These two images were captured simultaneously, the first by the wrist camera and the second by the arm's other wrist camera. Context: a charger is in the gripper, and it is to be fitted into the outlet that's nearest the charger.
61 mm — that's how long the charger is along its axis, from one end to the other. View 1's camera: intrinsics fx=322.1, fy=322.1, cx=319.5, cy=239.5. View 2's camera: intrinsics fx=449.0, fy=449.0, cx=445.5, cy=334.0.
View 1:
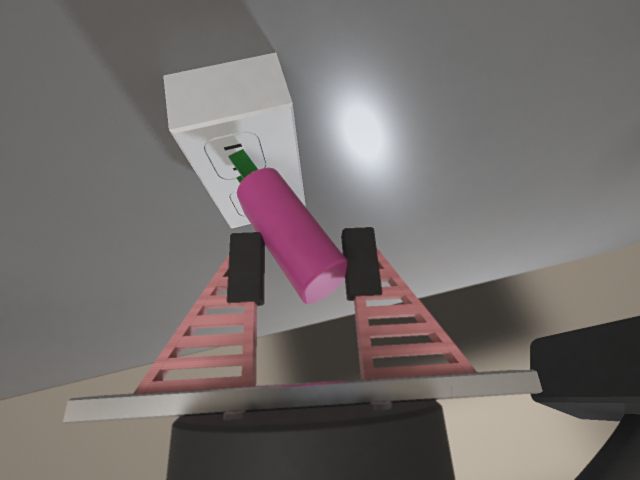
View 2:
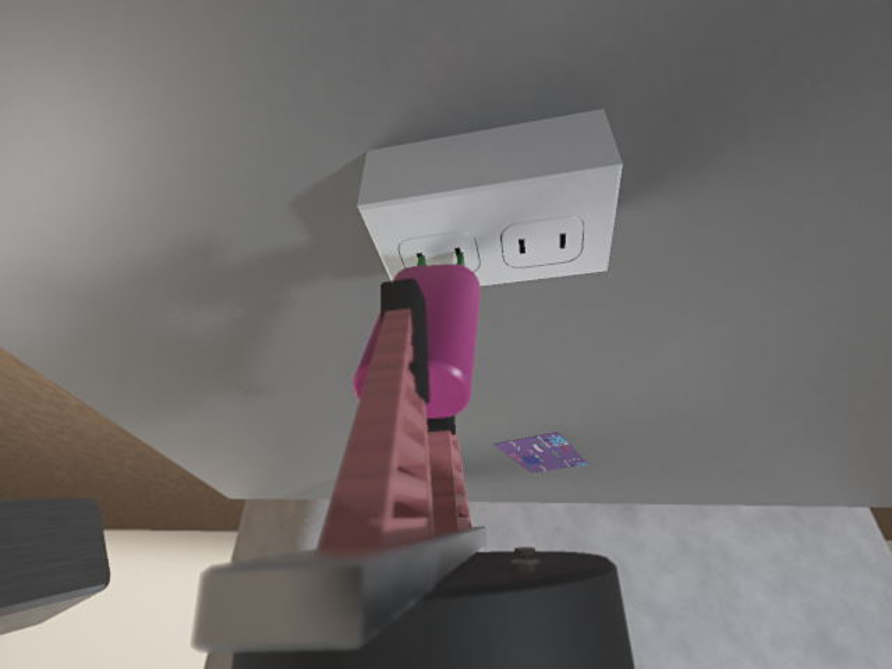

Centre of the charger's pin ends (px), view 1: (239, 164)
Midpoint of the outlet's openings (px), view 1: (237, 157)
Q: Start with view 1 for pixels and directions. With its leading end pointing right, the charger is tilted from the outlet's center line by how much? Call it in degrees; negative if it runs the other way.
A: -18.4
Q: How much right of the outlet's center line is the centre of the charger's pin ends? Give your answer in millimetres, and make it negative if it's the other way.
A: 0.3
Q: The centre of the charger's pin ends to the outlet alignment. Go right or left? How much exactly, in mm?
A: Left, 0.3 mm
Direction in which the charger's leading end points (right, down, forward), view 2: [0.11, -0.61, 0.78]
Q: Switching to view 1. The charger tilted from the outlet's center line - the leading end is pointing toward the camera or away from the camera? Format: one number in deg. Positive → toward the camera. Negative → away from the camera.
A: -4.8
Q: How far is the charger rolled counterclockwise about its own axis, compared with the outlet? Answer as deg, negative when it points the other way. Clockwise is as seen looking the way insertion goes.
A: -2.1
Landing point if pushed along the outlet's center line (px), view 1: (238, 159)
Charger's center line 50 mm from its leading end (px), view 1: (308, 260)
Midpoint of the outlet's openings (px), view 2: (439, 257)
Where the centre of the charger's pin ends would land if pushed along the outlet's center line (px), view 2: (443, 256)
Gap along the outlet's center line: 2.4 mm
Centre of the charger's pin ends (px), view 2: (442, 262)
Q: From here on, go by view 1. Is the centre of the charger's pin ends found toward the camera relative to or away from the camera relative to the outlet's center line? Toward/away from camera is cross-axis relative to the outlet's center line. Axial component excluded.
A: Away
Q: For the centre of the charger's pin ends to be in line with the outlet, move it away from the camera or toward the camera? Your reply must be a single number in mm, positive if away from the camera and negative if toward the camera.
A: -1.1
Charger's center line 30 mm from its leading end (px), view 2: (430, 314)
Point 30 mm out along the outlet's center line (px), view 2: (438, 332)
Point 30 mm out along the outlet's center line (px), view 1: (250, 222)
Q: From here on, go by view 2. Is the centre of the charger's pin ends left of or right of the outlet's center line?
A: Right
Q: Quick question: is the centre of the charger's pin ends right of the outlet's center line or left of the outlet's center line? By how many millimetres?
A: Right, 1.0 mm
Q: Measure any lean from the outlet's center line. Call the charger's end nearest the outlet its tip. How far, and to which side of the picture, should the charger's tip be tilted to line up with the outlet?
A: 6.3° to the left
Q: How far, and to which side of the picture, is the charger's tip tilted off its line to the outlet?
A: 6.3° to the right
